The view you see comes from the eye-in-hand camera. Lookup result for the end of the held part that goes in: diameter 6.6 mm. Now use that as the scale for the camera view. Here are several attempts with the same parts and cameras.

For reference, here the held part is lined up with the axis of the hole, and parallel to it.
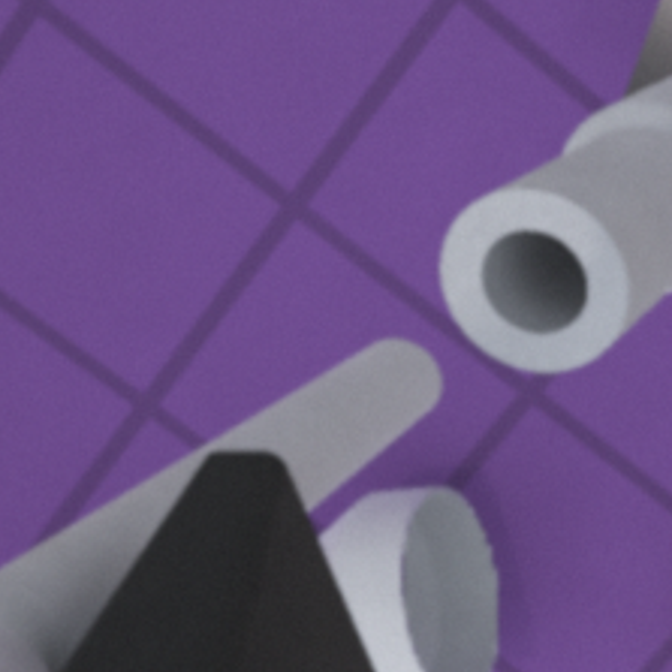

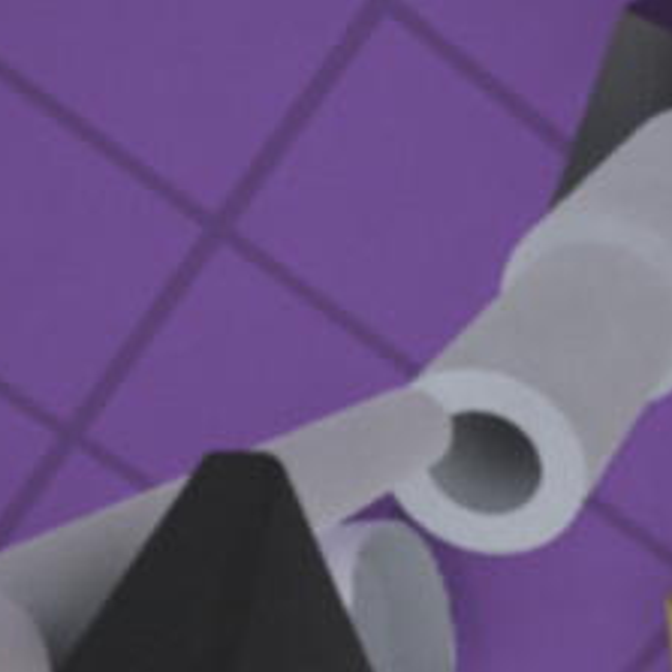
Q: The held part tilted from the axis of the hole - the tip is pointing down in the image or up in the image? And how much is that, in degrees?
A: Down, 10 degrees

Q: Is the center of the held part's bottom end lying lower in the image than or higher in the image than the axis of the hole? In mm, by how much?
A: Higher, 7.4 mm
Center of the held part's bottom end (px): [412, 427]

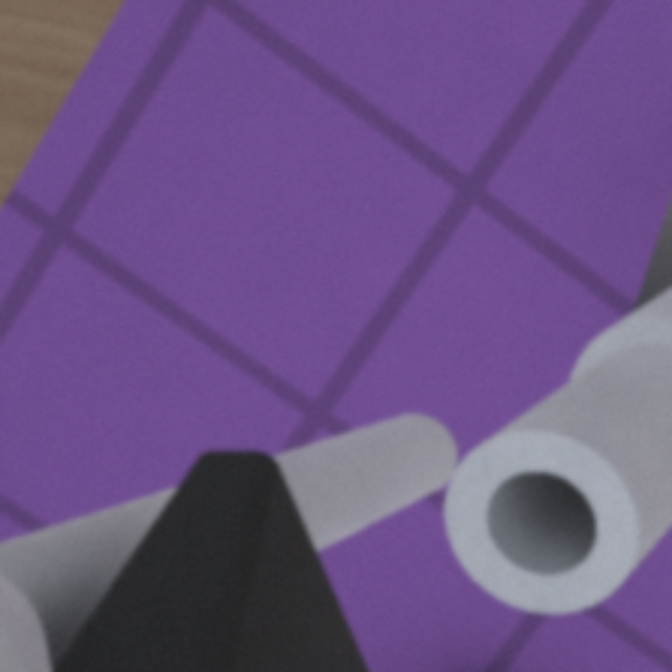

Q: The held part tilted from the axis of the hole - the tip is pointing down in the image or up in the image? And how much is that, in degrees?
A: Down, 5 degrees

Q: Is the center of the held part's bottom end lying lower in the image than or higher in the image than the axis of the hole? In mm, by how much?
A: Higher, 9.8 mm

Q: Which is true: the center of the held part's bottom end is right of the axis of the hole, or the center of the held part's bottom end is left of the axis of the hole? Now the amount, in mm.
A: Left, 1.7 mm
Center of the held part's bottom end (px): [417, 453]

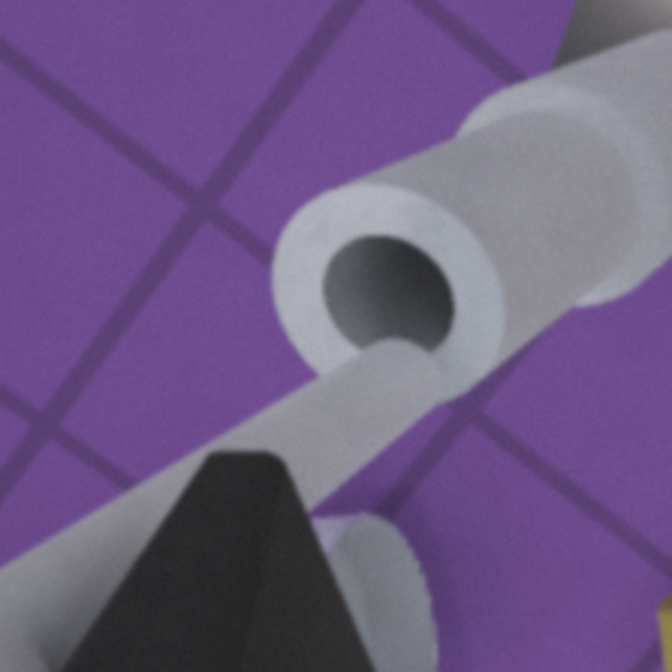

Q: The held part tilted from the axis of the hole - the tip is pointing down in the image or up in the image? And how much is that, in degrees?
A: 0 degrees

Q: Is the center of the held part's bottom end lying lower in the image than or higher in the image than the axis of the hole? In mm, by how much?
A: Lower, 4.9 mm

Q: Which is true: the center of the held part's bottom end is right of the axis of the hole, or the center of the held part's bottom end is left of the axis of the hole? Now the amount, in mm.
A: Right, 0.4 mm
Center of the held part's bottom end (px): [400, 378]

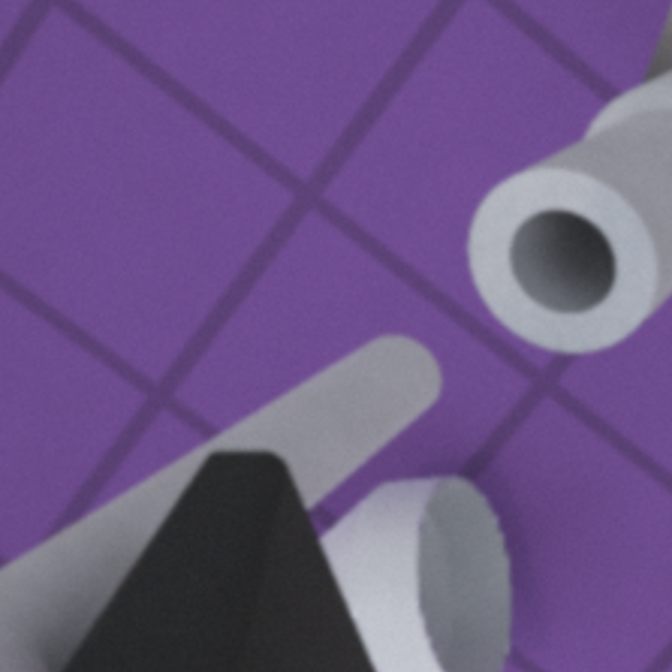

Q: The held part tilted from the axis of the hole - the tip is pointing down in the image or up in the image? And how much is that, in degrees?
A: 0 degrees

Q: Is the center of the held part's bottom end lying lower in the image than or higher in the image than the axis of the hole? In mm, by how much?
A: Lower, 1.2 mm

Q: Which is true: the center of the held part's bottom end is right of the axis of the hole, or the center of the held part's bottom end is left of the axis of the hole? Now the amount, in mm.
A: Left, 2.2 mm
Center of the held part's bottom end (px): [399, 374]

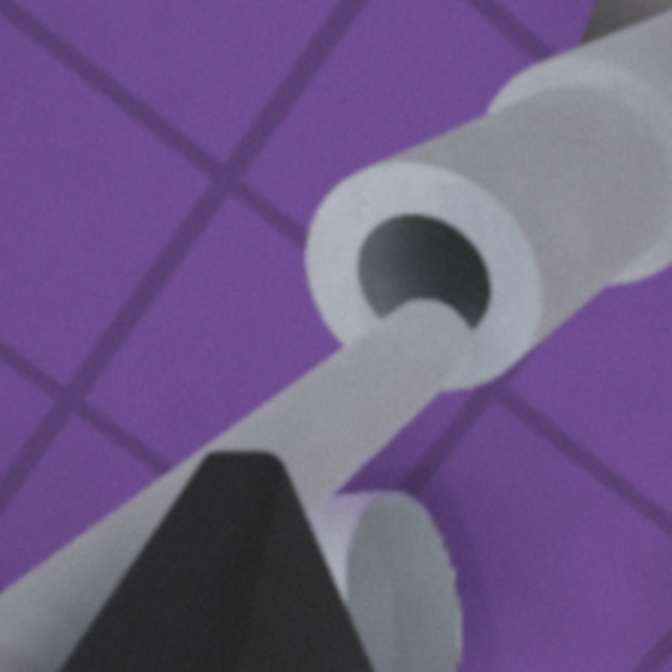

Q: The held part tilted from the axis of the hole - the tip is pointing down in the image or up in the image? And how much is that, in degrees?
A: Up, 4 degrees

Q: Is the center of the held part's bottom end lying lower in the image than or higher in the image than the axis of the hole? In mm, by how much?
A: Lower, 3.7 mm
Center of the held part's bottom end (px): [432, 338]

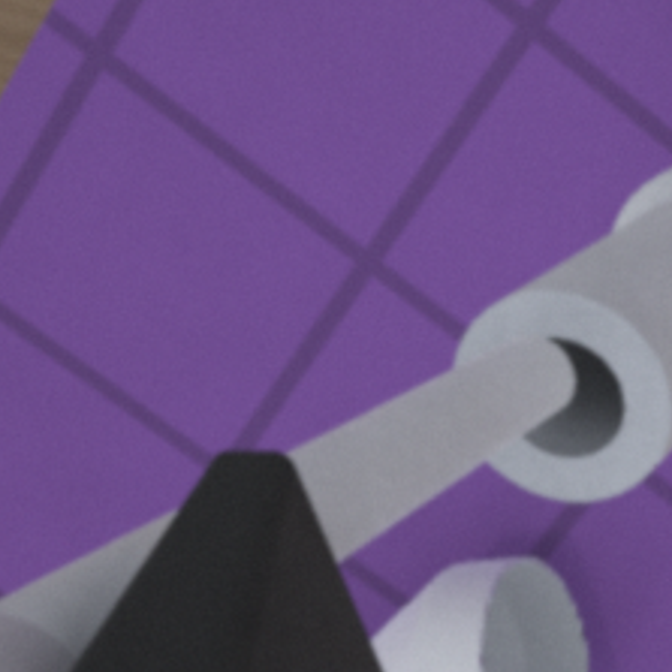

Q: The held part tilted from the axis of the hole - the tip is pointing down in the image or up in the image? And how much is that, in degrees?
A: 0 degrees

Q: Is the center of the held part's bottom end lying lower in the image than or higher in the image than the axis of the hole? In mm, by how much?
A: Higher, 2.5 mm

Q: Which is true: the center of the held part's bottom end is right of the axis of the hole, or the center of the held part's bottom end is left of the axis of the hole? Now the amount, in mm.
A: Left, 0.3 mm
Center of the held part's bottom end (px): [536, 374]

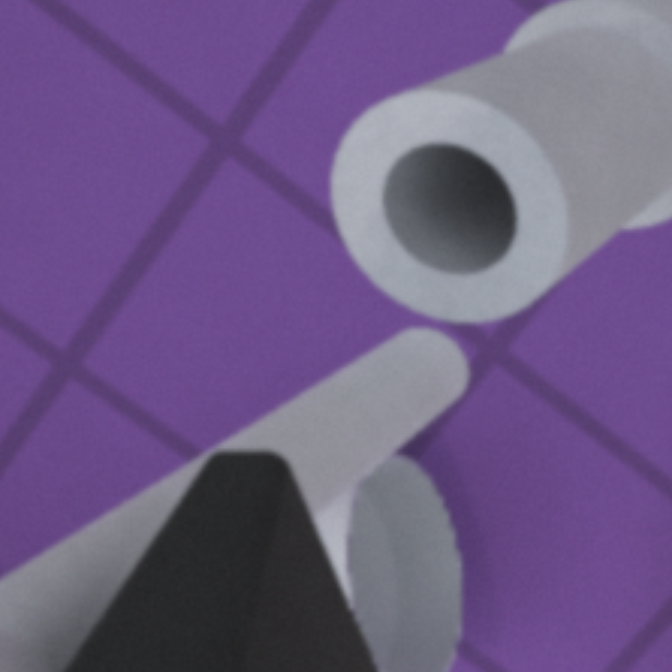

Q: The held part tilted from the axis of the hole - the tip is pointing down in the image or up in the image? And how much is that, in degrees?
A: 0 degrees

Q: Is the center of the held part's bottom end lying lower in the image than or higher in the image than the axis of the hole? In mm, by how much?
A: Lower, 9.8 mm

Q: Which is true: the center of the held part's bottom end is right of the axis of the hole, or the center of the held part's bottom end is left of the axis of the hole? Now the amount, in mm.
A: Left, 2.5 mm
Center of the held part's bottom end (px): [427, 367]
